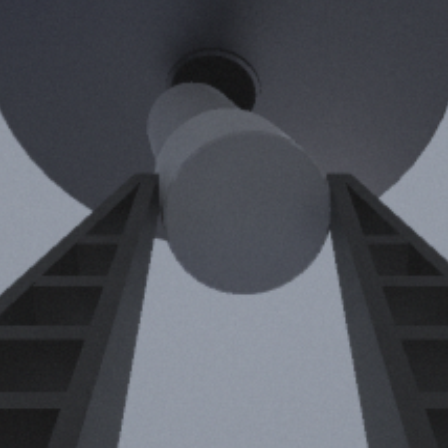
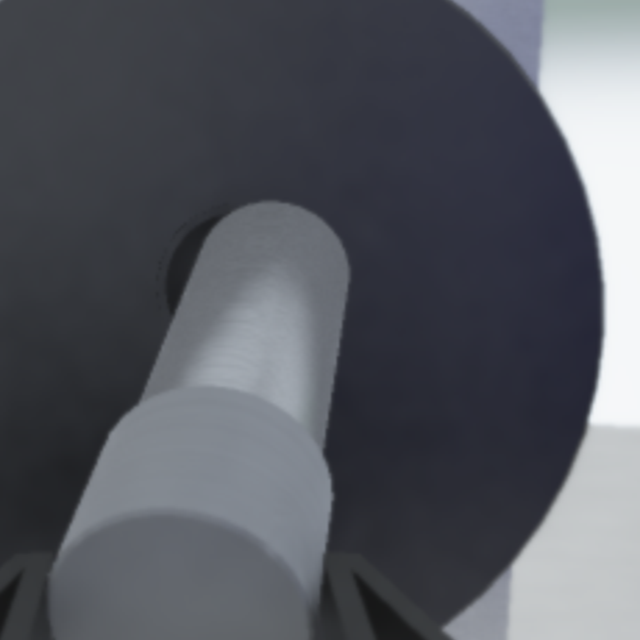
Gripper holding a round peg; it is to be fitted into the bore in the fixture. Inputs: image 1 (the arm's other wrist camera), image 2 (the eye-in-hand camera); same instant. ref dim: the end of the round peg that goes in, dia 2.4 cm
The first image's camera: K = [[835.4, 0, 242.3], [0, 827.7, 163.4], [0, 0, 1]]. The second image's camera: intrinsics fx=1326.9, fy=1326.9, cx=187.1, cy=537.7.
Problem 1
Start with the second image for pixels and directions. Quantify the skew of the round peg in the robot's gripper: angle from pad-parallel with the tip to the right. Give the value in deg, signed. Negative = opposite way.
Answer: 9

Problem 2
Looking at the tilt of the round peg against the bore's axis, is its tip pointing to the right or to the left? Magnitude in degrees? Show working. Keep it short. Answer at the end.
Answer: Tip at (272, 275)
50 mm back along its center line: (230, 429)
If it were straight, that would be at (312, 294)
The difference has a component of 76.6 px to the left
At about 8.02 px/mm, that's 76.6 / 8.02 = 9.6 mm
Its tail end leans asin(9.6 / 50) = 11° that way, so its tip points to the right
Answer: 11 degrees right

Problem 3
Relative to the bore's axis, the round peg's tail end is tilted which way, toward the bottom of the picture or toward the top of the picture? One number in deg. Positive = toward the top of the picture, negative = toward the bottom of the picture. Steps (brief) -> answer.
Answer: Tip at (272, 275)
50 mm back along its center line: (230, 429)
If it were straight, that would be at (312, 294)
The difference has a component of 138.0 px toward the bottom of the picture
At about 8.07 px/mm, that's 138.0 / 8.07 = 17.1 mm
Its tail end leans asin(17.1 / 50) = 20° that way, so its tip points toward the top of the picture
Answer: -20

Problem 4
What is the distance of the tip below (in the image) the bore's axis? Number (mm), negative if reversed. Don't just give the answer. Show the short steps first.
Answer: Tip at (272, 275), bore at (237, 286)
Gap along the axis ≈ 14.4 mm
Pushed straight in, it lands at (264, 271)
Its miss has a component of 14.8 px toward the top of the picture
Scale that way ≈ 6.03 px/mm
Offset = 14.8 / 6.03 = 2.5 mm
Answer: -2.5

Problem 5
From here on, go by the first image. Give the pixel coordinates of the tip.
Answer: (192, 126)

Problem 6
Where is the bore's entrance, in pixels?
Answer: (212, 94)

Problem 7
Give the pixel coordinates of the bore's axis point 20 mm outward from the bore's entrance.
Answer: (208, 129)

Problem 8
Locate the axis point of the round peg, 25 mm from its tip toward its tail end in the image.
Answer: (202, 143)

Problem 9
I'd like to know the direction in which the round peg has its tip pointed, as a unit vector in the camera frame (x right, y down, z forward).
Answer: [-0.16, -0.20, 0.97]

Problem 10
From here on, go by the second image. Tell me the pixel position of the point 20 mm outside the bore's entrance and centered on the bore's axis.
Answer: (246, 293)

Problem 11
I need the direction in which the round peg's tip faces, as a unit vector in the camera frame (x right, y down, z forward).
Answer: [0.16, -0.55, 0.82]

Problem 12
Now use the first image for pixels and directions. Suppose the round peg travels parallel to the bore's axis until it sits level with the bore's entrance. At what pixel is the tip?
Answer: (196, 101)

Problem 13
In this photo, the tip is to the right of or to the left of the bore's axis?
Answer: Left

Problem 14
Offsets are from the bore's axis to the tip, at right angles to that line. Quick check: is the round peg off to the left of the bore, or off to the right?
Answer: It's off to the left.
